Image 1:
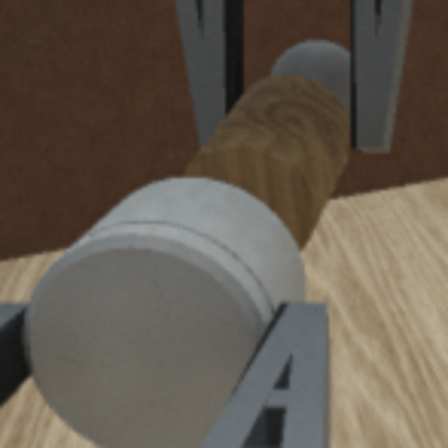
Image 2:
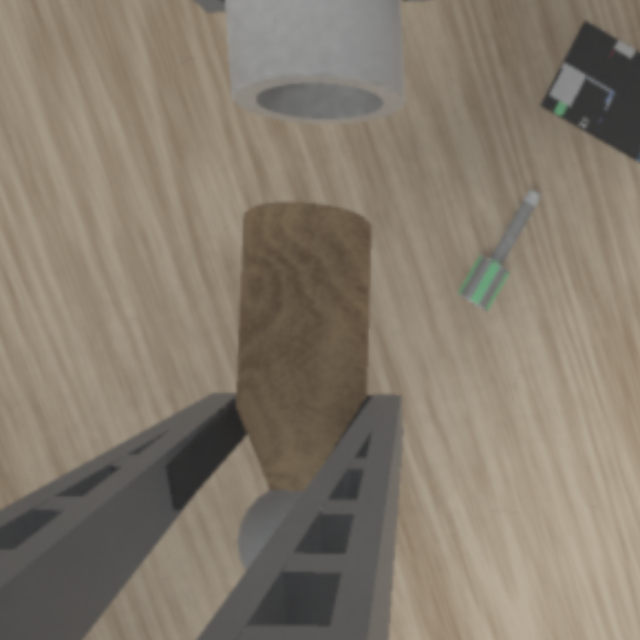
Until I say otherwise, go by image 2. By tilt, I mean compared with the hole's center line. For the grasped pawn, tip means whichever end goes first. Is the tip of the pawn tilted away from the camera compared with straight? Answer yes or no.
yes
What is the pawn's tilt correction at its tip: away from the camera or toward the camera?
The tip needs 7° toward the camera.
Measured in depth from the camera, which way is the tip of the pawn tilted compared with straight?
Away from the camera
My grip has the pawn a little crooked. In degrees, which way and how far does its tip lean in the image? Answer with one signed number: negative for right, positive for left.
-5°
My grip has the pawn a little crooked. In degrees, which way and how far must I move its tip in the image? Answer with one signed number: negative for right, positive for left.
5°
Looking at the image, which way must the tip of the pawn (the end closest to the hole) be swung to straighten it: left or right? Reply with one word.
left
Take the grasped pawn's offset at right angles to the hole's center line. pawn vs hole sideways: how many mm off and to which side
2.9 mm, left
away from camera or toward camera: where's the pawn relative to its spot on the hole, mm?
toward camera, 3.0 mm
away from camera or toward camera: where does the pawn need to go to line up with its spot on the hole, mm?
away from camera, 3.0 mm
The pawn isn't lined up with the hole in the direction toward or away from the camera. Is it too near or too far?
Too near
